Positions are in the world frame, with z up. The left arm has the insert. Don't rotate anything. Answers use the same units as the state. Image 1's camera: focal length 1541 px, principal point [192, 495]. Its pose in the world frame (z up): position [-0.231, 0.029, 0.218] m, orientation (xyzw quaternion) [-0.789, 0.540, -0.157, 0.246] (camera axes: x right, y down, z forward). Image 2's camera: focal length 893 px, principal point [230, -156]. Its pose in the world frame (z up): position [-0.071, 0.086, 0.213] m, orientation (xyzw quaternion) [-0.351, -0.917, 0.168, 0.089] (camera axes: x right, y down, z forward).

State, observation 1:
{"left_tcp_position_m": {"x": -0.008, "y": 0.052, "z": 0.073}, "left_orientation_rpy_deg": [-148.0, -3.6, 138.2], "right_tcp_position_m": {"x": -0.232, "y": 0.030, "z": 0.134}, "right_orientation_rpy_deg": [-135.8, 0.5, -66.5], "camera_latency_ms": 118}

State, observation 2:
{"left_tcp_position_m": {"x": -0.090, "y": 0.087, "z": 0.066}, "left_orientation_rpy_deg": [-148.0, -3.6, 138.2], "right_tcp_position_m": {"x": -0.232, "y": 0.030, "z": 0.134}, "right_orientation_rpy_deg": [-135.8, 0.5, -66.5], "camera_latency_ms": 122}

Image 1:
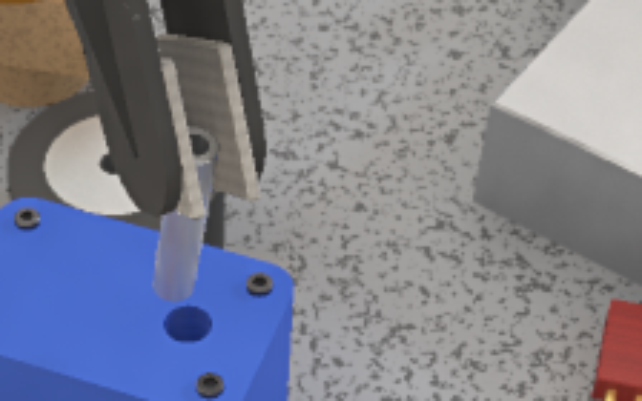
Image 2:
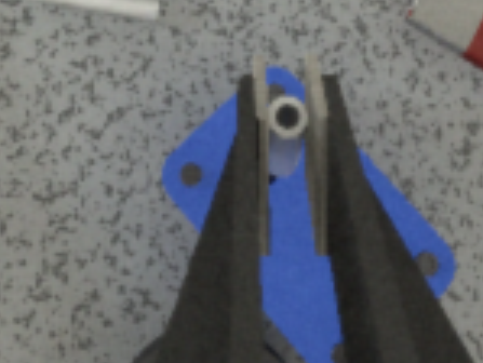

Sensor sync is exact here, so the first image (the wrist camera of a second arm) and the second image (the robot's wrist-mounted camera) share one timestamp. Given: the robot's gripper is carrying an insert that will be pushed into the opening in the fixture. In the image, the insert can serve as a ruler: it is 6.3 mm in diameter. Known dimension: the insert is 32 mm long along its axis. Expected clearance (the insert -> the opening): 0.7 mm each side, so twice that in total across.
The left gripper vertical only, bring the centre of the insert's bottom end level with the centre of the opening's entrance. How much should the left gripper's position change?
{"x": 0.000, "y": 0.000, "z": -0.011}
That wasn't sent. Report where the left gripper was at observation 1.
{"x": -0.008, "y": 0.052, "z": 0.073}
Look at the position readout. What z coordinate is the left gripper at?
0.066
